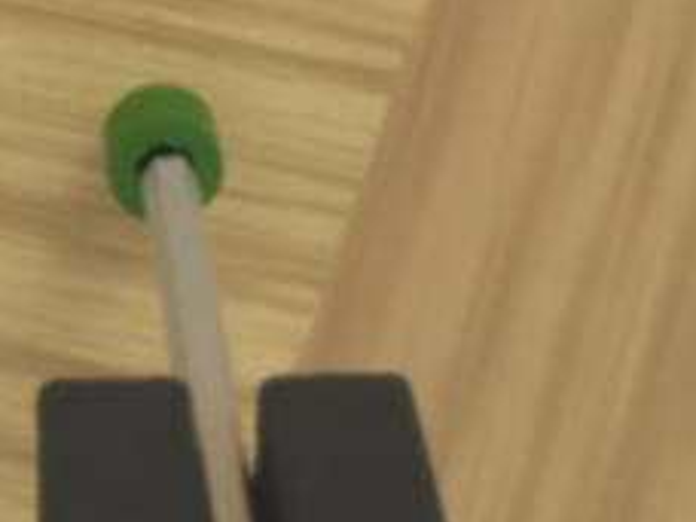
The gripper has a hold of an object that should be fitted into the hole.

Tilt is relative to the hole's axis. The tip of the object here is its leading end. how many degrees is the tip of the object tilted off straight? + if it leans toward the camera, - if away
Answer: +7°

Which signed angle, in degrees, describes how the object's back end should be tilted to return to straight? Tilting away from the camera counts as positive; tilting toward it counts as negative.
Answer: -7°

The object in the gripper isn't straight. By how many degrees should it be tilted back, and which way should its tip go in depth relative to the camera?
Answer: 7°, tip away from the camera

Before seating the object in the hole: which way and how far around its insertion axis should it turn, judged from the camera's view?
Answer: clockwise 15°

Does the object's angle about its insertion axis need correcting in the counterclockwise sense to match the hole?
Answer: No.
